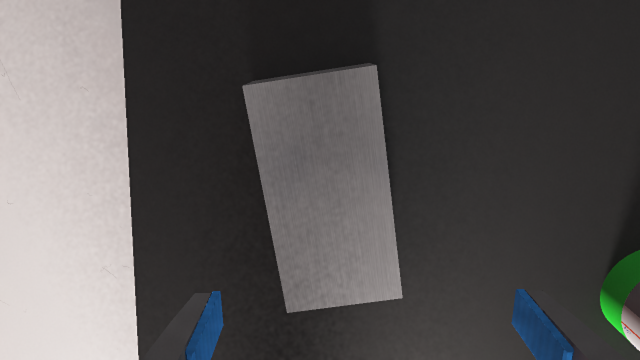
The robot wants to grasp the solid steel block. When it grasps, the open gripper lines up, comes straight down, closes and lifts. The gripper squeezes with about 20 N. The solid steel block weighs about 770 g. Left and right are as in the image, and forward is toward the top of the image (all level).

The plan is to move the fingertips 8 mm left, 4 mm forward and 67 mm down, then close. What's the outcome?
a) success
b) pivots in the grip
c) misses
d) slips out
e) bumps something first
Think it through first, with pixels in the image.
Open fingertips: [239, 202] and [421, 200]
Their height above the table: 14 mm
Way in: clear.
The fingers overlap it by 10 mm from their tips.
Width at the pads: 47 mm
Once gripped, the pads press on it about 10° from head-on.
Weight: about 770 g
Center of mass: [327, 189], 4 mm horizontally from the middle of where it's gripped
The pads can hold that.
Answer: a

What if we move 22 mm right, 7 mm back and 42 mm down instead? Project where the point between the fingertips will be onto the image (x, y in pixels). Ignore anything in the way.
[418, 256]

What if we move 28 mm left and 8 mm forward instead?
[250, 276]

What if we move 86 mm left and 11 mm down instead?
[42, 283]

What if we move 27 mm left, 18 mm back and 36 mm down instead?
[275, 292]
